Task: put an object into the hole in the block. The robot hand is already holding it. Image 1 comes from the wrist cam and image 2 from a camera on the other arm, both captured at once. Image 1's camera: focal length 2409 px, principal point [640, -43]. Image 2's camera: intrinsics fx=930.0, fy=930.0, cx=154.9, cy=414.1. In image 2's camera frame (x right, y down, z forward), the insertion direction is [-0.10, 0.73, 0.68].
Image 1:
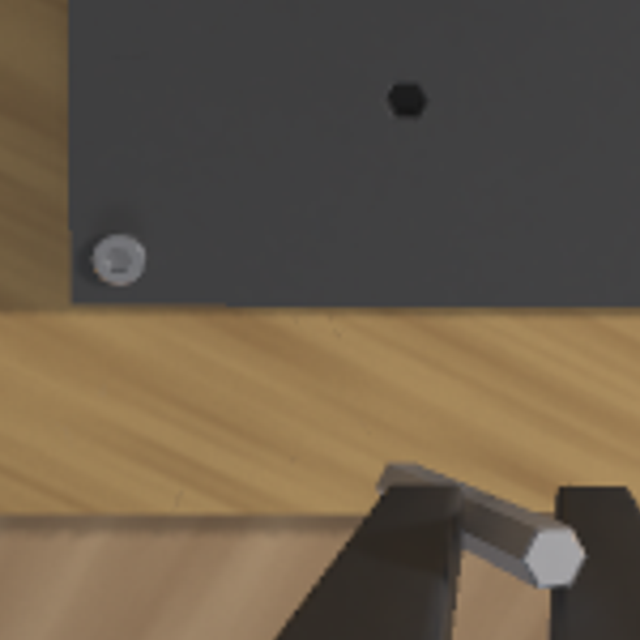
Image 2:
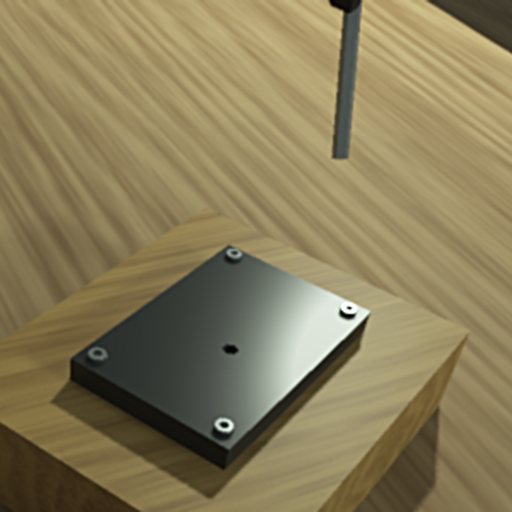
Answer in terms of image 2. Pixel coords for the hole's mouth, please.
[230, 349]

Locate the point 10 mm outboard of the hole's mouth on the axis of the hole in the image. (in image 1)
[403, 119]

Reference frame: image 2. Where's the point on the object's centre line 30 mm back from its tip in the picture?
[351, 25]

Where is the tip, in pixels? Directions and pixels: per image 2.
[339, 158]

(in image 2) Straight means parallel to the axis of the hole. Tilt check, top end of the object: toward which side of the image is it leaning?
Left

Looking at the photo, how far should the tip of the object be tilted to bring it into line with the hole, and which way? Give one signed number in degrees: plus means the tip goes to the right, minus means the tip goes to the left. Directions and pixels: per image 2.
-9°

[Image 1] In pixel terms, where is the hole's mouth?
[405, 100]

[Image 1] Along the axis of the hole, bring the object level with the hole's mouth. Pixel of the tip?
[413, 264]

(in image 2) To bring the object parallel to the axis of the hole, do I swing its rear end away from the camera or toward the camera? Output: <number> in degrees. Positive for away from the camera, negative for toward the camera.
-16

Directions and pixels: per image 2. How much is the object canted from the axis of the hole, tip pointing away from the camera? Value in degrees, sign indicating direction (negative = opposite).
-16

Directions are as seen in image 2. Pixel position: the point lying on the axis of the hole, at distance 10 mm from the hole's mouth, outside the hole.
[235, 322]

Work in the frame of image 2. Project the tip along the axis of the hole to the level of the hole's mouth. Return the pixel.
[284, 374]

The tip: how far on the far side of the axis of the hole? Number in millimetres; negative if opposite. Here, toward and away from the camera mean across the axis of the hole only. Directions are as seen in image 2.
-6

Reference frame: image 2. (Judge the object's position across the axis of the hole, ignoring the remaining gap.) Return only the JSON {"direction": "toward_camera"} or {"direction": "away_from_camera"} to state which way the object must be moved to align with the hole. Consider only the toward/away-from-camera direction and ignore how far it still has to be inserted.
{"direction": "away_from_camera"}

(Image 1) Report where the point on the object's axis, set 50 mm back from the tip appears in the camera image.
[539, 550]

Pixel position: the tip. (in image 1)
[399, 484]
